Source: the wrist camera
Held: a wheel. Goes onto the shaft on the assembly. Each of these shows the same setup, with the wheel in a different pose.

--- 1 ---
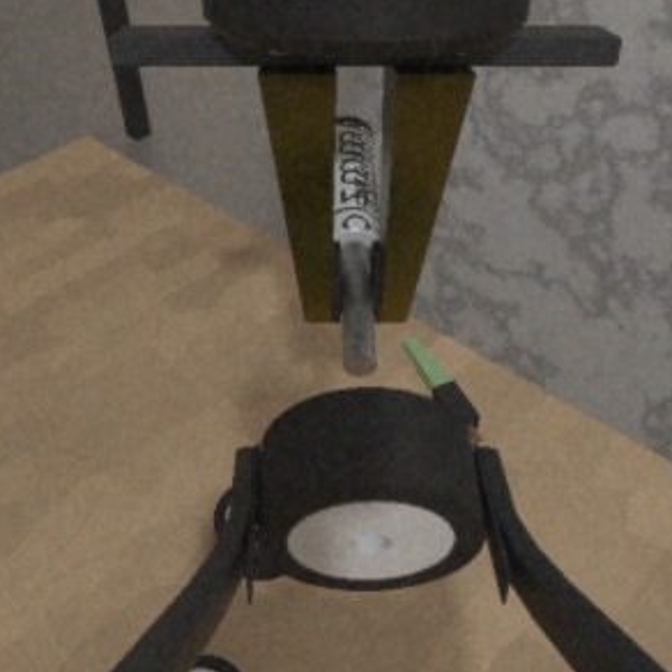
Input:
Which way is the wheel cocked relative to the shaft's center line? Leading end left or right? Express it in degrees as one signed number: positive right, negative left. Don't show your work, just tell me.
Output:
0
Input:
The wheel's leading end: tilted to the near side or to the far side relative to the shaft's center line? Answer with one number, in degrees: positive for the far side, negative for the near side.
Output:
0
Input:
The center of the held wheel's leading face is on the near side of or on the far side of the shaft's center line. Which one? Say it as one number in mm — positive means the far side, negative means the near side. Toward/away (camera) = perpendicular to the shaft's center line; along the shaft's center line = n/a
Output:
0
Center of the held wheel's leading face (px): x=364, y=446
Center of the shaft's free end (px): x=360, y=366
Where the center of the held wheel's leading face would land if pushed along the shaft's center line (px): x=360, y=366
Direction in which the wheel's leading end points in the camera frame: [0.00, -0.71, 0.70]

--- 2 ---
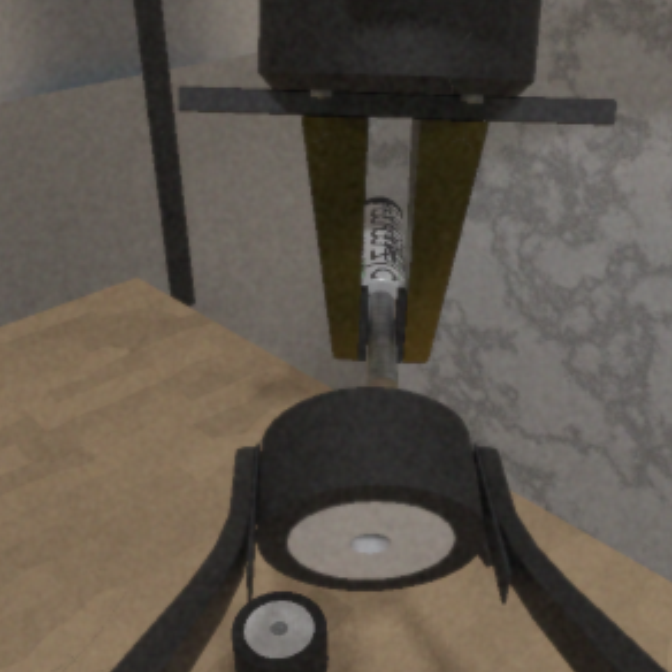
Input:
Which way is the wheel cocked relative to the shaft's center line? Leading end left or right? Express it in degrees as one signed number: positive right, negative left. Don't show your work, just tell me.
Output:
-3
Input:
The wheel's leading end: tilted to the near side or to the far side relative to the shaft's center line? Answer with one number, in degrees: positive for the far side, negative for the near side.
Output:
-13
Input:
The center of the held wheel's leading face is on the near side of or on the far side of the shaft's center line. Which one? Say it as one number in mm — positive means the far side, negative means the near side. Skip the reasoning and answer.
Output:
-8
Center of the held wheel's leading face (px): x=364, y=446
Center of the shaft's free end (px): x=382, y=389
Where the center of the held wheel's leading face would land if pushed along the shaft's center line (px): x=365, y=361
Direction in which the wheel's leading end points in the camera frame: [0.00, -0.71, 0.70]

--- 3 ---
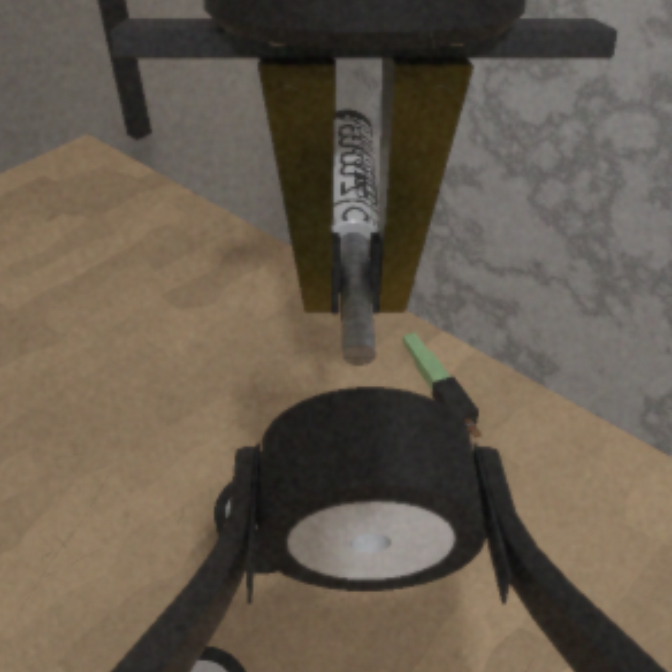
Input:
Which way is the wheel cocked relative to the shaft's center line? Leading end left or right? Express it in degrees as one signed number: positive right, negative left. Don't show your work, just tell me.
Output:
0
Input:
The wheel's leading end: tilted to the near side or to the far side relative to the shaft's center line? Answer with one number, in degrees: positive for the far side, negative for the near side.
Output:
0
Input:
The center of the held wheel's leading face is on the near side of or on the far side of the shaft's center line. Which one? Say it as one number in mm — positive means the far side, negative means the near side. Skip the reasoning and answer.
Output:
0
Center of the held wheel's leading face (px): x=364, y=446
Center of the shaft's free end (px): x=359, y=355
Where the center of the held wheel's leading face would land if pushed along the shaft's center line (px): x=359, y=355
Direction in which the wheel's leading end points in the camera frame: [0.00, -0.71, 0.70]

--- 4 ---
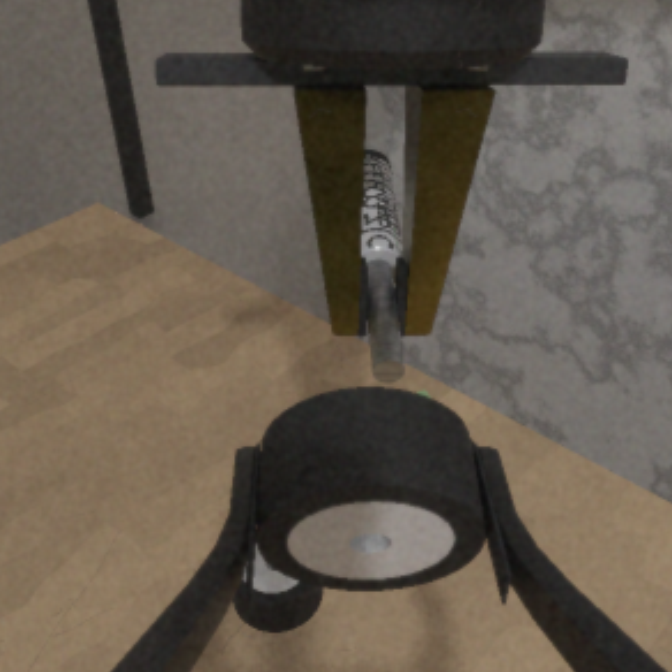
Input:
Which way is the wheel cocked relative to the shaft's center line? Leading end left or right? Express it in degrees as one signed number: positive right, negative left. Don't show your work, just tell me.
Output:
1
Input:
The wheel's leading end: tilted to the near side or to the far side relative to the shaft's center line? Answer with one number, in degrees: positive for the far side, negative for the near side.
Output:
-6
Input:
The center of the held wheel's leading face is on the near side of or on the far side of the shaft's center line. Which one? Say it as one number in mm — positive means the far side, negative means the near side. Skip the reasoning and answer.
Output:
-5
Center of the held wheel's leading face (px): x=364, y=446
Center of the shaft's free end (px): x=388, y=371
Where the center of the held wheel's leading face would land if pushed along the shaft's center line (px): x=358, y=360
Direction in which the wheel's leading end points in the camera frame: [0.00, -0.71, 0.70]
